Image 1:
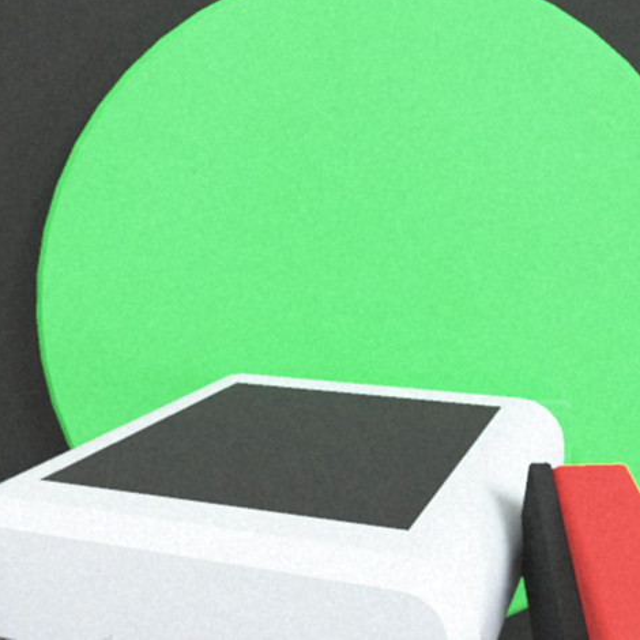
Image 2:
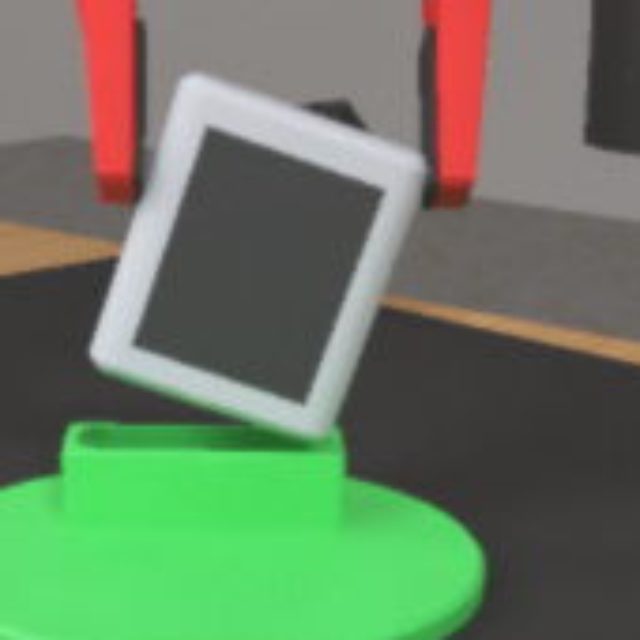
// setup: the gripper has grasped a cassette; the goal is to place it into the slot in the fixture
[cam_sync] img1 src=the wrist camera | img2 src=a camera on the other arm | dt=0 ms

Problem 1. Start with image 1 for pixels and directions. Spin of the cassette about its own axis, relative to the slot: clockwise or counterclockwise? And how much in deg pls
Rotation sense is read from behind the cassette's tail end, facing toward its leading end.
1° clockwise
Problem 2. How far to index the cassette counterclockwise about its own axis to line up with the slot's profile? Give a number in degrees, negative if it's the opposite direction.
+1
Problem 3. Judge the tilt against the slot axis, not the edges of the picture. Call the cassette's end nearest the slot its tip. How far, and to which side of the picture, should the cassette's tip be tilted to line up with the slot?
18° to the left
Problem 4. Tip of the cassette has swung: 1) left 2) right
2
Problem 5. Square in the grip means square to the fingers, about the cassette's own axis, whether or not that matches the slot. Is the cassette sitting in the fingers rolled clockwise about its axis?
Yes
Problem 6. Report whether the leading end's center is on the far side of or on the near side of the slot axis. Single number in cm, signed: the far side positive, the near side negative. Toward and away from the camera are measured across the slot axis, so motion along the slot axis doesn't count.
-0.59
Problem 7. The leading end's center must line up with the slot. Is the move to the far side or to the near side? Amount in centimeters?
0.59 cm to the far side
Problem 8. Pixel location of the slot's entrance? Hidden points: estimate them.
(380, 469)
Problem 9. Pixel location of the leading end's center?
(378, 433)
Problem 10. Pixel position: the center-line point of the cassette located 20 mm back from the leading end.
(305, 497)
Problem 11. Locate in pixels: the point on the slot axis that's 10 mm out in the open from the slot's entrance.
(384, 501)
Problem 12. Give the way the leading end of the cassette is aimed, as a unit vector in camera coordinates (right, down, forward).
[0.34, -0.10, 0.93]
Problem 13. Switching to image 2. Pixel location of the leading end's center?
(207, 400)
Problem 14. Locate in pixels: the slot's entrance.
(204, 438)
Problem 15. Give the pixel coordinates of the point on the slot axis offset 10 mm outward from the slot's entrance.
(205, 371)
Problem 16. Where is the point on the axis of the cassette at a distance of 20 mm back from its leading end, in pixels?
(255, 268)
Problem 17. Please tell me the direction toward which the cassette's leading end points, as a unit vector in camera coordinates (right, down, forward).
[-0.34, 0.89, 0.30]
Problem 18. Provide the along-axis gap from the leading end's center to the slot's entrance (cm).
0.74
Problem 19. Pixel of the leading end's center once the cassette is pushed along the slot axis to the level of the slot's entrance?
(207, 451)
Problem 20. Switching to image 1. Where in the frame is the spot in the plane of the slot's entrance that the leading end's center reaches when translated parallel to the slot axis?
(375, 414)
